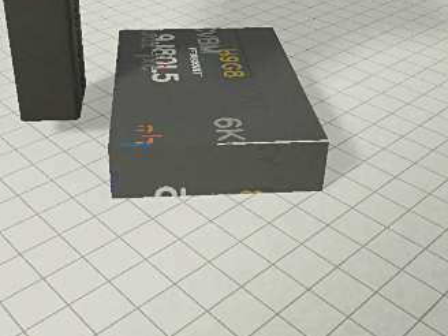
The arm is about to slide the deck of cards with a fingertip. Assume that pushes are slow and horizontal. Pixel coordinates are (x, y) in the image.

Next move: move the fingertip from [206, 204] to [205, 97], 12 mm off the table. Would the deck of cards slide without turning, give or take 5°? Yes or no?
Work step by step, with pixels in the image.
In the image, it goes mostly up.
The center of mass is at [205, 98]. Projected to the push's height, it's at [205, 87].
The push's line passes through the center of mass.
Pushing up, through the center of mass, slides it with almost no turn.
Answer: Yes
